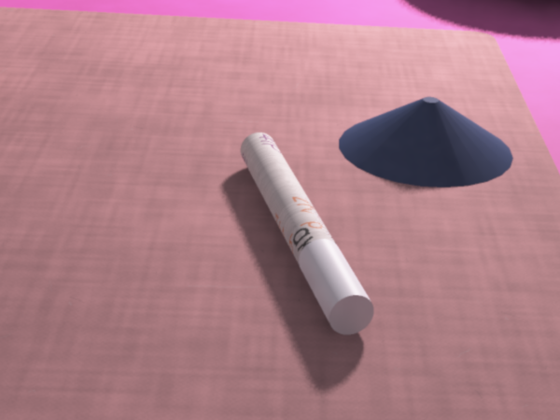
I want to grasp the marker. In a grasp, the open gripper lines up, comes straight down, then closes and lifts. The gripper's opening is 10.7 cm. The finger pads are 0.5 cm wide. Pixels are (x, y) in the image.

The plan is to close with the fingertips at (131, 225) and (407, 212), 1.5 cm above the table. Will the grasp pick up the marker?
No
